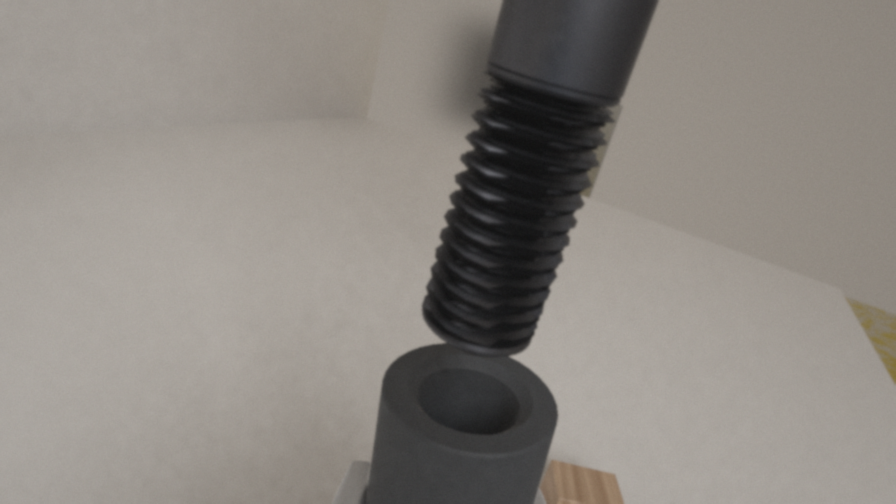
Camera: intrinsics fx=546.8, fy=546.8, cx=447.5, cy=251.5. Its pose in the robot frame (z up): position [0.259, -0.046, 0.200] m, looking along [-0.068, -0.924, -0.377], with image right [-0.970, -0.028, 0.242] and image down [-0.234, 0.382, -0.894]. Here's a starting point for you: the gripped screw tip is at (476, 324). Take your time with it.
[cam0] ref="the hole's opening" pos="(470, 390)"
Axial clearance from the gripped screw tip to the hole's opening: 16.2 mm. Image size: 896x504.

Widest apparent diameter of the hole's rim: 105 px
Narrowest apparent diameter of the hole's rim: 63 px
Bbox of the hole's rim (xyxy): [418, 360, 522, 426]
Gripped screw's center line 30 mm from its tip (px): (545, 105)
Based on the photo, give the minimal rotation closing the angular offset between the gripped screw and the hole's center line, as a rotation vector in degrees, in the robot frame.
[2, 5, 0]
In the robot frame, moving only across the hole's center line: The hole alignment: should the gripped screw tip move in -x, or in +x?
-x
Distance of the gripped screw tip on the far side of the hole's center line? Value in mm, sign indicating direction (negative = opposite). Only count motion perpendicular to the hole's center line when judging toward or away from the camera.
-8
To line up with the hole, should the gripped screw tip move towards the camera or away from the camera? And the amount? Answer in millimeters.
Away, 8 mm
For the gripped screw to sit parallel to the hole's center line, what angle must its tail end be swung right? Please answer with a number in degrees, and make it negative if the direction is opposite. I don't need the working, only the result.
-5
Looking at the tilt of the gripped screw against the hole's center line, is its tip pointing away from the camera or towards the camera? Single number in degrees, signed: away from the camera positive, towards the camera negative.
1
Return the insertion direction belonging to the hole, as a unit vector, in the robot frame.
[-0.09, 0.00, -1.00]
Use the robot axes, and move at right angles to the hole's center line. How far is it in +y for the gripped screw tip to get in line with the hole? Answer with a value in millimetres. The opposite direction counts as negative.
-7
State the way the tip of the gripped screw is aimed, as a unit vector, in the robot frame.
[0.00, -0.03, -1.00]
